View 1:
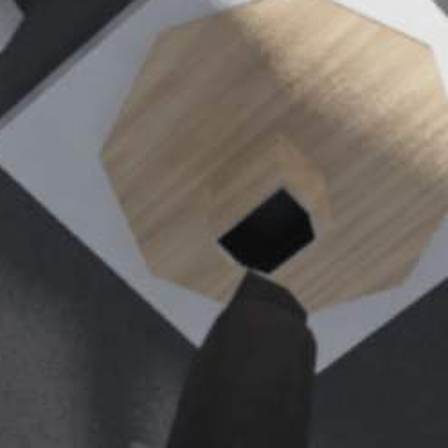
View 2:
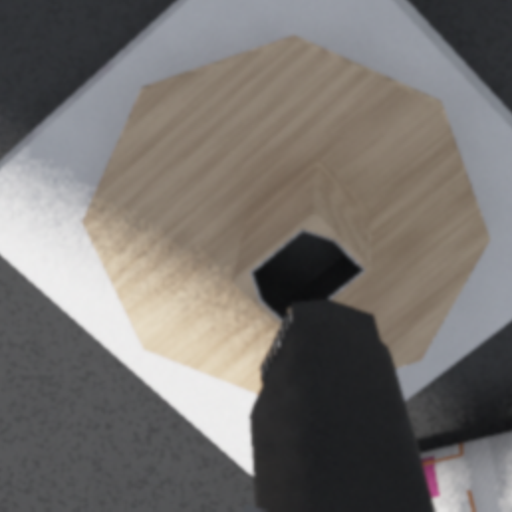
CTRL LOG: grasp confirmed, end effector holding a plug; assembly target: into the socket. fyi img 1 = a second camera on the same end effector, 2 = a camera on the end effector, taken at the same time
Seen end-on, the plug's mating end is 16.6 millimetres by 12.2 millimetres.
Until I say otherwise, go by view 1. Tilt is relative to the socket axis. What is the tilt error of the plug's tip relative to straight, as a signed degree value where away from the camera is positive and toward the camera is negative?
+2°
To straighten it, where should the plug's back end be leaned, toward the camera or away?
It should be leaned away from the camera.
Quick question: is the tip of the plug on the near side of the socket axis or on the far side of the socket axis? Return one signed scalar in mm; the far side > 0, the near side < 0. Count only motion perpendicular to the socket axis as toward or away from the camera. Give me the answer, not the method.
+2
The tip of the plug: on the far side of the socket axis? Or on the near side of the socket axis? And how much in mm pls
Far side, 2 mm
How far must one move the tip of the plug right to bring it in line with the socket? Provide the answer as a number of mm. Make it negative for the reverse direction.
+3
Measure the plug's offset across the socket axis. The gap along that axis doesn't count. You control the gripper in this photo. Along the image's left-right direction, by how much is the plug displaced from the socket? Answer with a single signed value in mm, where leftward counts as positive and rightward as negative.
+3 mm
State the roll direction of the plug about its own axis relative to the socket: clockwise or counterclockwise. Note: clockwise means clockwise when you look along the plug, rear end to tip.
Counterclockwise
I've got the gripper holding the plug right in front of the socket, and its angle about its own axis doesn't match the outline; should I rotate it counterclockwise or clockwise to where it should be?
Rotate it 22° clockwise.
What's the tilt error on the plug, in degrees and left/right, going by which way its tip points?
8° right
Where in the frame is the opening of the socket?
[270, 235]
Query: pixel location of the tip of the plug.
[259, 322]
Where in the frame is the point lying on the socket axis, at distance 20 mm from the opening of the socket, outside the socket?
[274, 297]
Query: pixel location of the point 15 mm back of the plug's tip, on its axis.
[248, 380]
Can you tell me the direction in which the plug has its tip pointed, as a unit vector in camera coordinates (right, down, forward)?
[0.13, -0.29, 0.95]
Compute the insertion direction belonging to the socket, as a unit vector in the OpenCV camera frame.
[-0.01, -0.31, 0.95]
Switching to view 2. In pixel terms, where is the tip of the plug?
[312, 346]
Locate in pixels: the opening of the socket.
[302, 275]
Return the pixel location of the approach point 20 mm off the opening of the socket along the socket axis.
[296, 344]
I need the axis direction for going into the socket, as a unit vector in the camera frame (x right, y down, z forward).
[-0.01, -0.31, 0.95]
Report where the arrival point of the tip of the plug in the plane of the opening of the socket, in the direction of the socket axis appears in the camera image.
[318, 264]
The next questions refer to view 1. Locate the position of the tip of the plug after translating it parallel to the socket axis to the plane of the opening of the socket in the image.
[256, 246]
